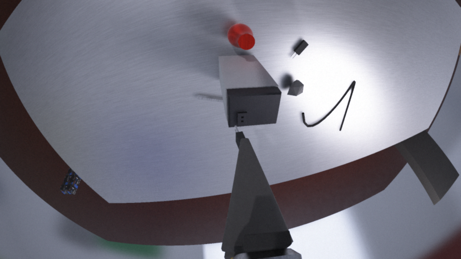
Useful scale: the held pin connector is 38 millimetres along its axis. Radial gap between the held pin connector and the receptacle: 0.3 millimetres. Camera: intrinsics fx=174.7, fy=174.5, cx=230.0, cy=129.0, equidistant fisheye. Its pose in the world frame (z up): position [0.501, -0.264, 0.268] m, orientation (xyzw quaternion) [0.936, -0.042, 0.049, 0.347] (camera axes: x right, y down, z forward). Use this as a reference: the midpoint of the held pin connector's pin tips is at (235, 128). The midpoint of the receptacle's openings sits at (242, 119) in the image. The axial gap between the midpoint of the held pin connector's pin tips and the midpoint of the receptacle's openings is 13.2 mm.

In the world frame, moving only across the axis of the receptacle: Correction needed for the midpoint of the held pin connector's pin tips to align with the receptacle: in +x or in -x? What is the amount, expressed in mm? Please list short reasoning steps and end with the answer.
Move right ≈ 8.6 mm, along [0.98, 0.18, 0.00]
Move away from the camera ≈ 2.4 mm, along [0.18, -0.98, 0.00]
x: 8.6 × 0.98 + 2.4 × 0.18 = 8.9 mm
Final answer: +x, 8.9 mm

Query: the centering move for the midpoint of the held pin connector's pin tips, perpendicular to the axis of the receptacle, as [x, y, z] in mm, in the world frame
[8.9, -0.9, 0.0]

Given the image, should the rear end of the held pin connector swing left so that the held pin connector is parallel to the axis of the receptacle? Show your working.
Tip at (235, 128)
10 mm back along its center line: (238, 135)
If it were straight, that would be at (237, 135)
The difference has a component of 1.4 px right
At about 1.11 px/mm, that's 1.4 / 1.11 = 1.3 mm
Its rear end leans asin(1.3 / 10) = 7° that way, so its tip points left
Final answer: Yes

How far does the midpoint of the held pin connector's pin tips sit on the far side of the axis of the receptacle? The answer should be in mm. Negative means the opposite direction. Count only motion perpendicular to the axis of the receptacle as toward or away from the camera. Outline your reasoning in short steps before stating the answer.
Tip at (235, 128), receptacle at (242, 119)
Gap along the axis ≈ 13.2 mm
Pushed straight in, it lands at (233, 119)
Its miss has a component of 1.9 px toward the camera
Scale that way ≈ 0.78 px/mm
Offset = 1.9 / 0.78 = 2.4 mm
Final answer: -2.4

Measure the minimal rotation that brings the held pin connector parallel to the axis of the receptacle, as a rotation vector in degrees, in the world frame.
[-1, -7, 0]
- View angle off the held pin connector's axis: 43°
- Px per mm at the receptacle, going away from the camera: 0.8
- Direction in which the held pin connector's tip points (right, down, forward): [-0.25, -0.64, 0.73]
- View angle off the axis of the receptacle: 39°
